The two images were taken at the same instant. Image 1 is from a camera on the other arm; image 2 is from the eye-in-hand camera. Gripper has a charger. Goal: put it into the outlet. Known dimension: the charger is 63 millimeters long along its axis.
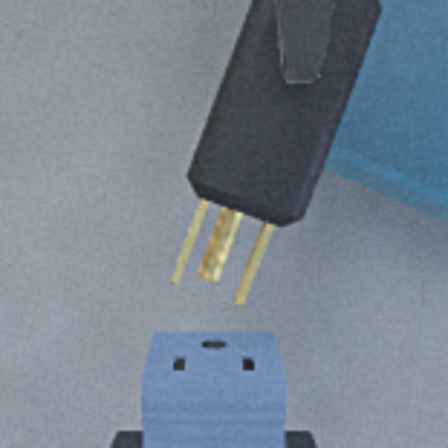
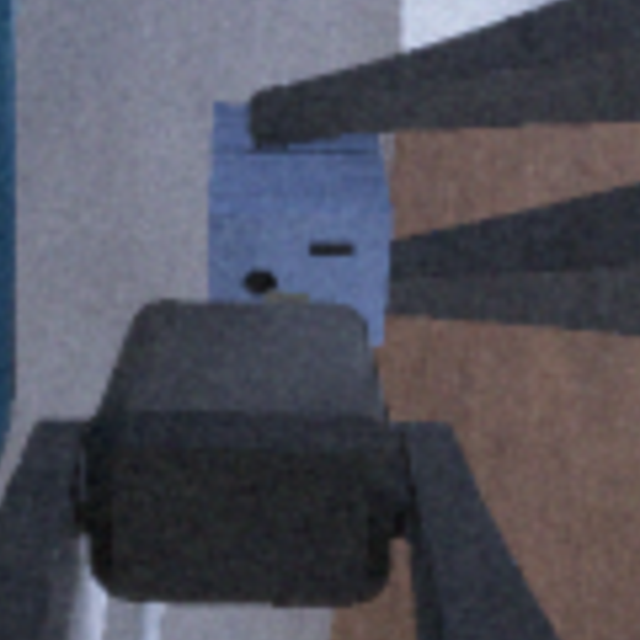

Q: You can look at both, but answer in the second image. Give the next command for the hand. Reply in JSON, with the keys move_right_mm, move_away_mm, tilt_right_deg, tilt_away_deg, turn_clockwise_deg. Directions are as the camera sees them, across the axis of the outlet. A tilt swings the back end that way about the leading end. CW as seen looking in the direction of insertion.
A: {"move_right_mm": 7.2, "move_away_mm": -1.1, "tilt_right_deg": 0, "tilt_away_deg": 20, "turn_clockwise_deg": 0}
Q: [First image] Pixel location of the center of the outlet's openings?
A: x=213, y=354
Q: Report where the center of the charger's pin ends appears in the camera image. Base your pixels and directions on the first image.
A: x=206, y=285
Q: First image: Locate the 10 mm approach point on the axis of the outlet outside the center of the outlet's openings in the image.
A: x=213, y=304
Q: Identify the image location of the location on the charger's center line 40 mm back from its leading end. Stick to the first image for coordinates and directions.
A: x=278, y=94
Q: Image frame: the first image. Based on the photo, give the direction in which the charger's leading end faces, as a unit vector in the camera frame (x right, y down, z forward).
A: [-0.35, 0.92, 0.16]
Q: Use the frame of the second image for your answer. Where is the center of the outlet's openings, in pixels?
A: x=297, y=282
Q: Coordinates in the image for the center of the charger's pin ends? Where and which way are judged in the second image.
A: x=251, y=337
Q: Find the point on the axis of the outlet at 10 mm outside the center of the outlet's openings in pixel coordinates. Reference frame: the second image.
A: x=300, y=321
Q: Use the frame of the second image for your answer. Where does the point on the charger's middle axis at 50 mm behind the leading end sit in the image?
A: x=243, y=471
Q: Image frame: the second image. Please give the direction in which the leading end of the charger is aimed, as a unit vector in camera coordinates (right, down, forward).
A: [0.01, -0.08, 1.00]
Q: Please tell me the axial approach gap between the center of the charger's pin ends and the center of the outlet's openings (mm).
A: 11.9 mm
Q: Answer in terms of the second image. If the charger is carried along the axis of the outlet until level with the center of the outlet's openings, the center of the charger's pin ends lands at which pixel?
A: x=251, y=290
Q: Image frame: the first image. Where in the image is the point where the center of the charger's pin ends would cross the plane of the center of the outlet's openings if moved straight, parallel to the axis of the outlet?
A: x=206, y=342
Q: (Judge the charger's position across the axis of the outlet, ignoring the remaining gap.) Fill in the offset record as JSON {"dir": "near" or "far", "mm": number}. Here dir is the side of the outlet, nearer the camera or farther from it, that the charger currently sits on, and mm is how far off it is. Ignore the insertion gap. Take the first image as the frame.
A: {"dir": "far", "mm": 7.2}
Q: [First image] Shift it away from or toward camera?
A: Toward
